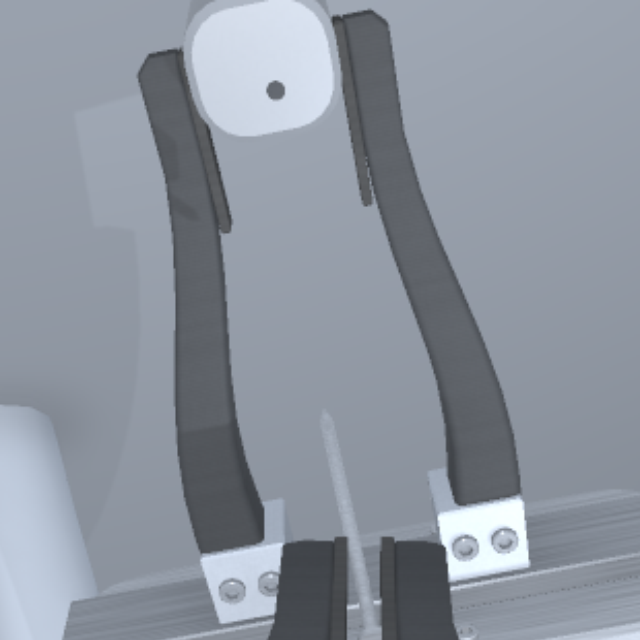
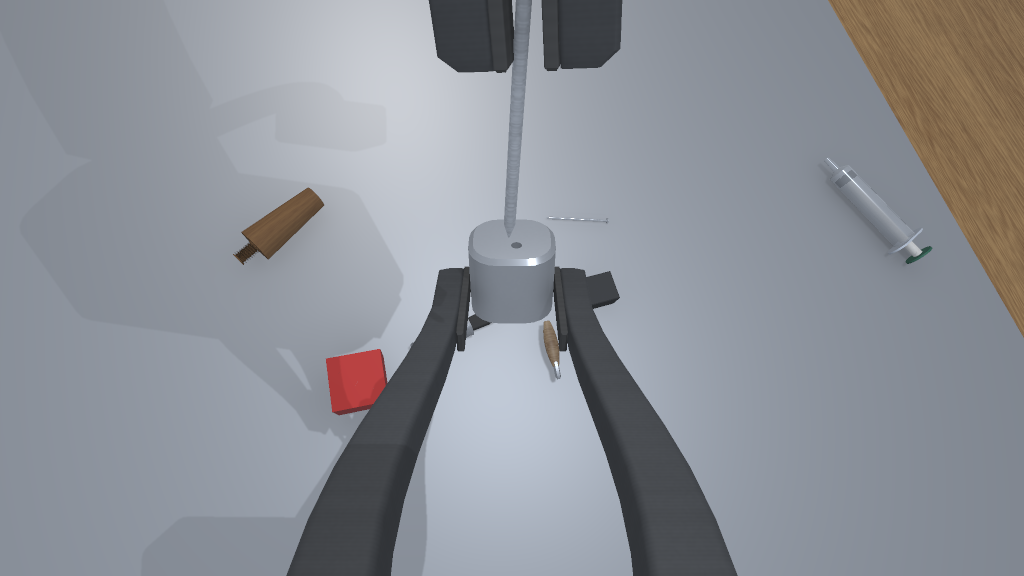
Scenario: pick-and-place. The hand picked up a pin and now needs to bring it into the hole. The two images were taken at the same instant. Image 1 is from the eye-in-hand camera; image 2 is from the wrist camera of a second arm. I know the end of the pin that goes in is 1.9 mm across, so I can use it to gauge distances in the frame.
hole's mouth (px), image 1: [275, 90]
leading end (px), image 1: [323, 409]
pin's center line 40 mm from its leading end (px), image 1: [364, 595]
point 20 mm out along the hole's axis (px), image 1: [279, 133]
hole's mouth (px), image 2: [516, 245]
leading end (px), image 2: [508, 237]
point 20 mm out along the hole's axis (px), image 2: [517, 174]
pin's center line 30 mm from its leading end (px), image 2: [520, 57]
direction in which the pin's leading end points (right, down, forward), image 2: [-0.05, 0.69, 0.73]
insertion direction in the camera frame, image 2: [0.00, 0.77, 0.64]
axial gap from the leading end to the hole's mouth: 0.0290 m
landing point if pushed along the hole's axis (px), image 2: [509, 356]
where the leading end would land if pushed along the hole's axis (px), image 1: [314, 323]

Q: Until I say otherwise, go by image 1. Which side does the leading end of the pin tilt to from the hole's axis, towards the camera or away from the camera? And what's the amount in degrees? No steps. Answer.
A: towards, 6 deg

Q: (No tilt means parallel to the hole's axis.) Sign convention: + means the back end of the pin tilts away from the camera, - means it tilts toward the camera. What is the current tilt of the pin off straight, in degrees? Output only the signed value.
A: +6

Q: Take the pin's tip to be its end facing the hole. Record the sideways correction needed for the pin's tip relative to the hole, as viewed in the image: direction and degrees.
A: Right, 4°

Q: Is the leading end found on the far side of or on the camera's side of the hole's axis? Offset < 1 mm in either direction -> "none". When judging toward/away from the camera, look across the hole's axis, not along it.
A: far side

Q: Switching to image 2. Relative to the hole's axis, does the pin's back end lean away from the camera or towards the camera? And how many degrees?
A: towards, 7 deg

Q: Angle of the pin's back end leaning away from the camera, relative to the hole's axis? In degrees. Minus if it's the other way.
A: -7
